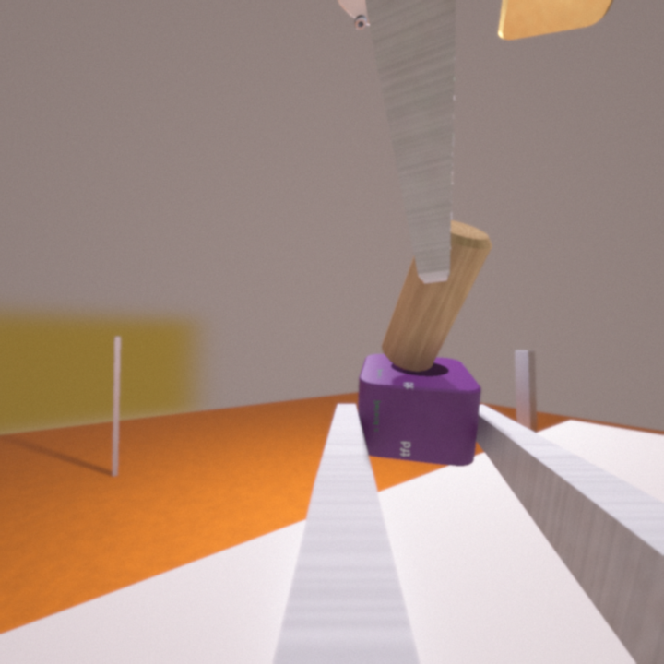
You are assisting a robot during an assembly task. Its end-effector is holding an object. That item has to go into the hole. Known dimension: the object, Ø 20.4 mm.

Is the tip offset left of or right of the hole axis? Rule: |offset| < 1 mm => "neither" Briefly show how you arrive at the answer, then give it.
Tip at (405, 356), hole at (419, 367)
Gap along the axis ≈ 3.9 mm
Pushed straight in, it lands at (405, 366)
Its miss has a component of 14.2 px left
Scale that way ≈ 2.68 px/mm
Offset = 14.2 / 2.68 = 5.3 mm
So: left
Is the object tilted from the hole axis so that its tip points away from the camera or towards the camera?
away
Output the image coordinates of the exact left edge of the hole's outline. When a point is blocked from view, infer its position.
(390, 365)
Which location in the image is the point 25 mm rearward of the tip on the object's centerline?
(429, 301)
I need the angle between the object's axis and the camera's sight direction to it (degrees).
55
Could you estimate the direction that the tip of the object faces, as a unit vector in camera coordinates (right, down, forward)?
[-0.19, 0.80, 0.57]
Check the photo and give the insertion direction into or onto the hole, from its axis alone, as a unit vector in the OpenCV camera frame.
[-0.01, 0.98, 0.18]
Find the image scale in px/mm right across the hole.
2.7
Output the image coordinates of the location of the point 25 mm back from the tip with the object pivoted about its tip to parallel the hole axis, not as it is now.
(409, 291)
